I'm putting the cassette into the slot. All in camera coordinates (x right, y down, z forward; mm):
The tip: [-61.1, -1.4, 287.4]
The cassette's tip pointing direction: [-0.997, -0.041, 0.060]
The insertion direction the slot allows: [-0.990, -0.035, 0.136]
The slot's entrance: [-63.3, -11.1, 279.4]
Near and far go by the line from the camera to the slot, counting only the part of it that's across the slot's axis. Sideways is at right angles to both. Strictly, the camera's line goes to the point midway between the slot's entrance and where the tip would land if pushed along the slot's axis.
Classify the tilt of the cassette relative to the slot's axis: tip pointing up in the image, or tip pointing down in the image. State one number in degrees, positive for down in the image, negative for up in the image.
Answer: 0
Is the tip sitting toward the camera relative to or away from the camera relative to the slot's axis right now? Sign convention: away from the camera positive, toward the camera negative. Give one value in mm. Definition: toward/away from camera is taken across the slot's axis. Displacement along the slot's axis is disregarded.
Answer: 8
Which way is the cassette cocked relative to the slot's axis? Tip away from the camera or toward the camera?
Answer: Toward
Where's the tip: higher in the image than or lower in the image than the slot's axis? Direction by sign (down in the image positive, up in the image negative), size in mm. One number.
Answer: 10
